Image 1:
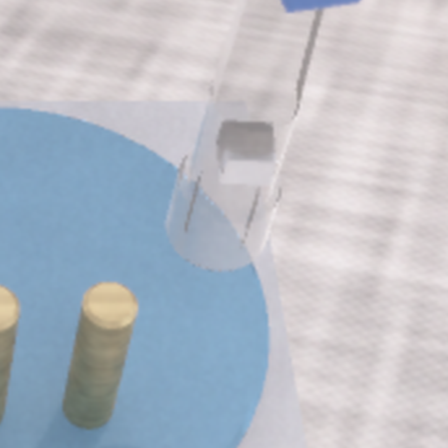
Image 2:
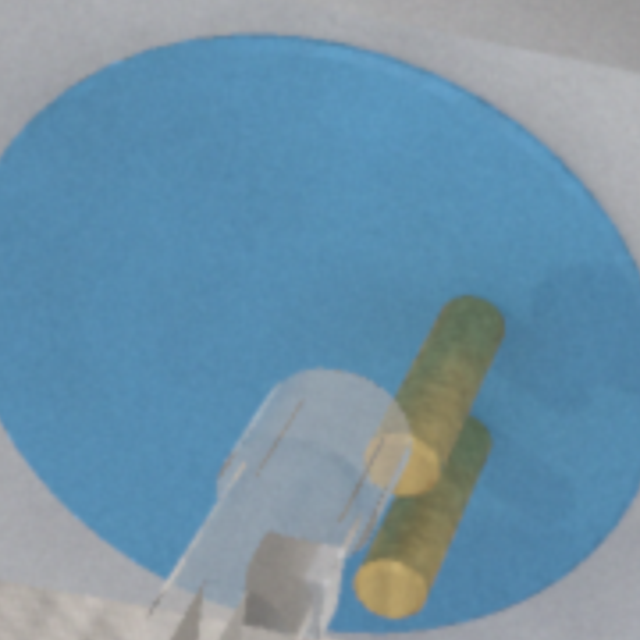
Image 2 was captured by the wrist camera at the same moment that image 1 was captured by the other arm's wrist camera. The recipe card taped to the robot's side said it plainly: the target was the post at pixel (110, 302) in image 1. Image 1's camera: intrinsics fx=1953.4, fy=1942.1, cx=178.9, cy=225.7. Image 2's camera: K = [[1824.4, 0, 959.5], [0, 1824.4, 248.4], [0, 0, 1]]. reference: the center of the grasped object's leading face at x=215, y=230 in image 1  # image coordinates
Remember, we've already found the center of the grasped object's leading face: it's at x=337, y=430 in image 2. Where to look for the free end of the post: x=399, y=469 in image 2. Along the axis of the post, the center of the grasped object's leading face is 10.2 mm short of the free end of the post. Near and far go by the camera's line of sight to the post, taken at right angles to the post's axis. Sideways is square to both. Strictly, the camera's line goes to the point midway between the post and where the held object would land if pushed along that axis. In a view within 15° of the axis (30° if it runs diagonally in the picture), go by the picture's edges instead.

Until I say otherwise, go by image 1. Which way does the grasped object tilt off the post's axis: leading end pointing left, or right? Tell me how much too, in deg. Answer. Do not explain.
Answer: 0°
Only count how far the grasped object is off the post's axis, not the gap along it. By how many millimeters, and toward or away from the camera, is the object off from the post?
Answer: 5.4 mm away from the camera.
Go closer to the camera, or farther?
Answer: Closer.
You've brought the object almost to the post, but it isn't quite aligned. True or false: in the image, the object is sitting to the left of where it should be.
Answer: False
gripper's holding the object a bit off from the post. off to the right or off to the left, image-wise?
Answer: to the right
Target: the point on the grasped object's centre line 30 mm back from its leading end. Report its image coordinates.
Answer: x=268, y=50
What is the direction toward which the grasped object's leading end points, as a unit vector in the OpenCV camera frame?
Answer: [-0.15, 0.57, 0.81]
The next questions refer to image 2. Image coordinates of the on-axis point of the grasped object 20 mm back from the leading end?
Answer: x=238, y=605
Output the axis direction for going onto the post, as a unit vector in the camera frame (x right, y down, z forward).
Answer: [0.02, -0.47, 0.88]
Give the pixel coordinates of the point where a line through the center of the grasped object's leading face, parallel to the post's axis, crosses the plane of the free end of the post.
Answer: x=379, y=357
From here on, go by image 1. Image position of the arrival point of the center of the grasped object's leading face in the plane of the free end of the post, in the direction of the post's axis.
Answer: x=200, y=282
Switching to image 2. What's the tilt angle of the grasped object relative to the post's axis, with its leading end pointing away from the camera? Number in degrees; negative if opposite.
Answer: 0
